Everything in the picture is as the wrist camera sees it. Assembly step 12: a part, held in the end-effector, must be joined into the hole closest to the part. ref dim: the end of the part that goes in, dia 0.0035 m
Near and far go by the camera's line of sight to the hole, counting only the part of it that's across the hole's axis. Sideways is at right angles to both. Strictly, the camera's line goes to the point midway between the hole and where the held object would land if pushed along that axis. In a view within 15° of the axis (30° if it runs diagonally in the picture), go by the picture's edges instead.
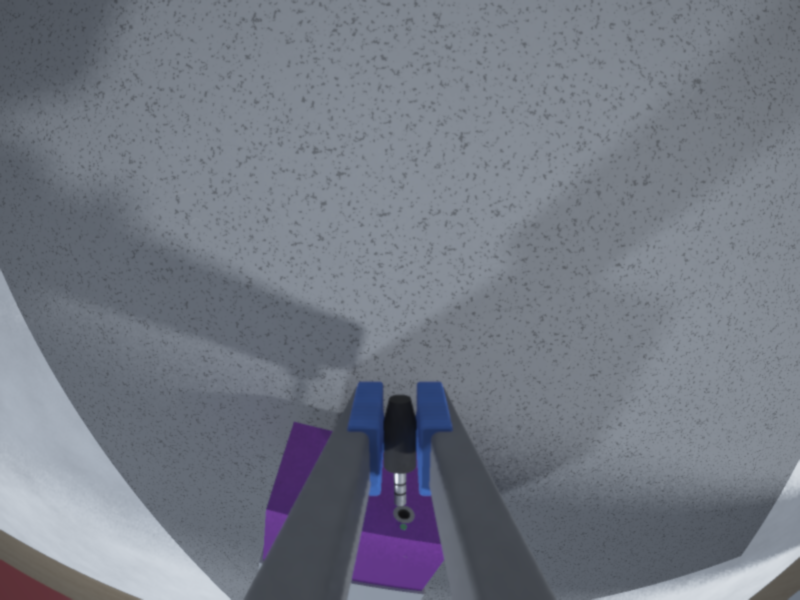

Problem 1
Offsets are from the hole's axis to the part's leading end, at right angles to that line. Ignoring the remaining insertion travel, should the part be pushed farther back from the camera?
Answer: Yes.

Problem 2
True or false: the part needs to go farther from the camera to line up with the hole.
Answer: True

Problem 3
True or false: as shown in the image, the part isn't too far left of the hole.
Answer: False

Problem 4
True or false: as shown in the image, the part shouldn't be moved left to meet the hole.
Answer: True

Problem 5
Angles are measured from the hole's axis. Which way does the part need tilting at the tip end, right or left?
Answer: Left

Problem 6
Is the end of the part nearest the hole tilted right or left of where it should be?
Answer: right

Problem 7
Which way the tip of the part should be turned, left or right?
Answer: It should be turned to the left.

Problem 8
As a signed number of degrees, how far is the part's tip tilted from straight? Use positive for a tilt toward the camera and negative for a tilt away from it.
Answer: +12°
